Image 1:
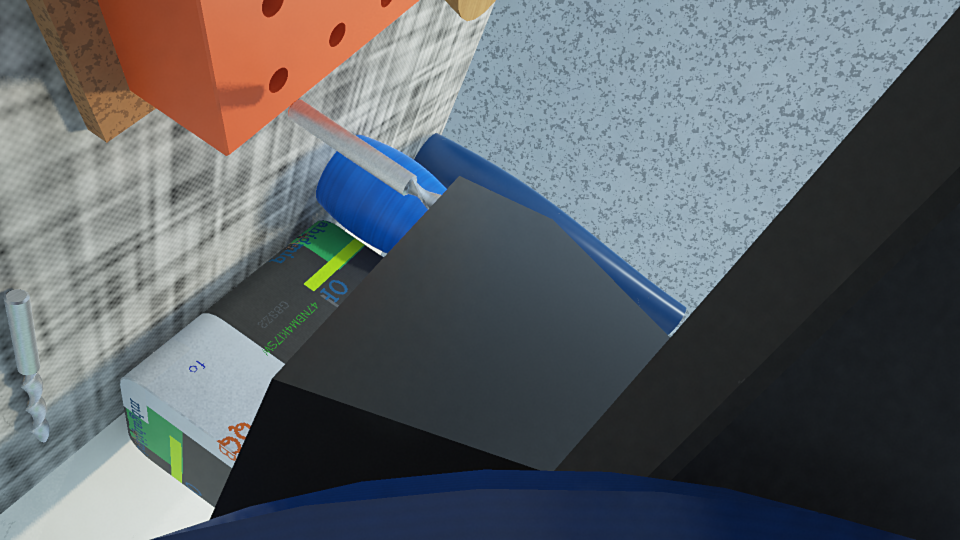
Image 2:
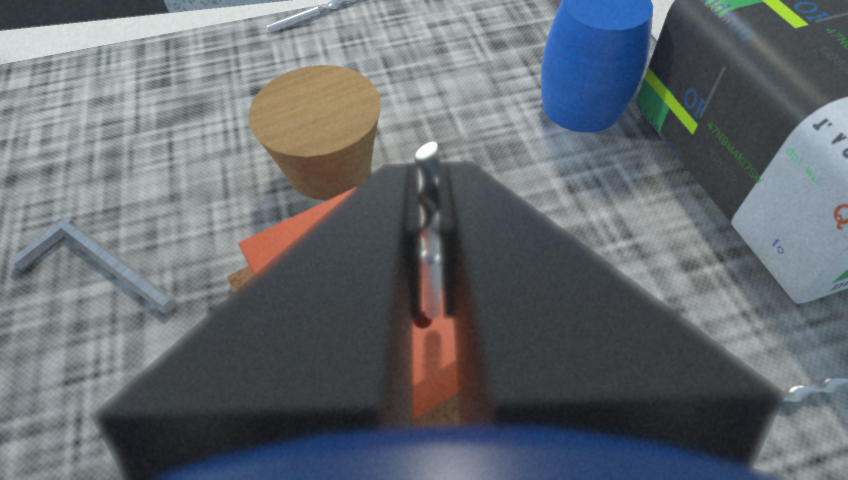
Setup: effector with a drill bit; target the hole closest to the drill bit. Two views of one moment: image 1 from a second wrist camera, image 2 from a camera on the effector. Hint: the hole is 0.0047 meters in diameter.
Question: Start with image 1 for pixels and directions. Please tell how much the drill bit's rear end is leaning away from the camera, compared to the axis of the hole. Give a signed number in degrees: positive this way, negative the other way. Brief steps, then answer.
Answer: Leading end at [294, 108]
20 mm back along its center line: [391, 173]
If it were straight, that would be at [391, 173]
The difference has a component of 0.3 px closer to the camera
At about 1.76 px/mm, that's 0.3 / 1.76 = 0.2 mm
Its rear end leans asin(0.2 / 20) = 1° that way, so its leading end points farther from the camera
Answer: -1
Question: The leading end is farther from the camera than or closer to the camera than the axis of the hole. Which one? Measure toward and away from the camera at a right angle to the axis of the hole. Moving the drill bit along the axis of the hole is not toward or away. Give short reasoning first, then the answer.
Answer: Image 1: leading end at [294, 108], hole at [278, 80]
Image 2: leading end at [433, 312], hole at [422, 319]
Let g be the gap along the axis, d the offset away from image 1's camera, and s the offset downward in image 1
s ≈ 2.5 mm
In image 1 it looks 4.2 mm out along the axis: 0.88 g + 0.48 d - 0.01 s = 4.2
In image 2 it looks 1.5 mm out along the axis: 0.45 g + 0.79 d - 0.41 s = 1.5
Solving: g = 4.4 mm, d = 0.7 mm
Answer: farther
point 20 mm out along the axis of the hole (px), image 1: [376, 145]
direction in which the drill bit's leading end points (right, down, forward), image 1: [-0.83, -0.56, 0.09]
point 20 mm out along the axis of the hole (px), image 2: [419, 275]
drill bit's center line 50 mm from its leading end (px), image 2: [427, 164]
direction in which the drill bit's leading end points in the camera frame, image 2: [0.03, 0.57, 0.82]
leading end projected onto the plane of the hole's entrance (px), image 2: [433, 321]
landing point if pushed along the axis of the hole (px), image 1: [272, 93]
